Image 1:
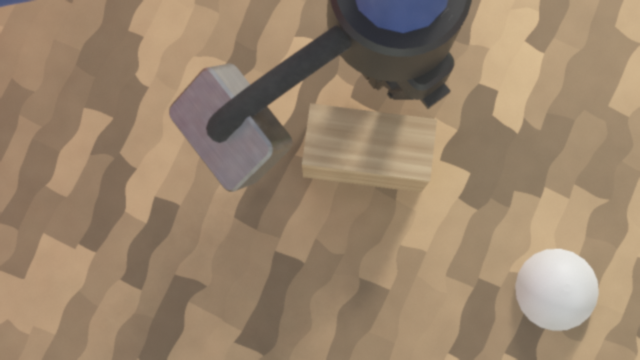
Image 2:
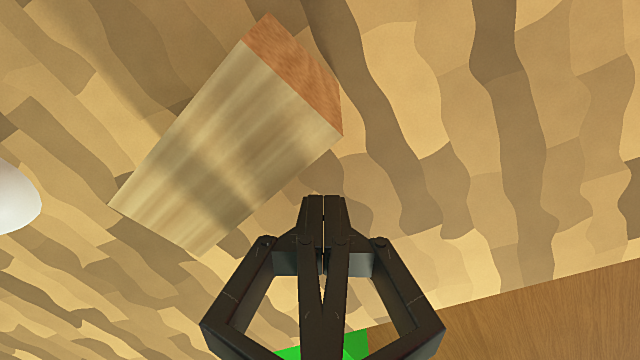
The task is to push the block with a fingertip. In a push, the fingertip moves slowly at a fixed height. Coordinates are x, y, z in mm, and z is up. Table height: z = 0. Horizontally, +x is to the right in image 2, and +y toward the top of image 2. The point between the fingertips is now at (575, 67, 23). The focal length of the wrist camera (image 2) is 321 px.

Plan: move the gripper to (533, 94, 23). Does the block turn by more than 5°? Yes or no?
Yes

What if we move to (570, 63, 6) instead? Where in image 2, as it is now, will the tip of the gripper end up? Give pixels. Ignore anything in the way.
(314, 193)

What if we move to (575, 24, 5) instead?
(323, 244)

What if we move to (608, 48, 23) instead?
(388, 237)

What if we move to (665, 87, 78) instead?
(631, 282)

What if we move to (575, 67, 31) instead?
(323, 220)
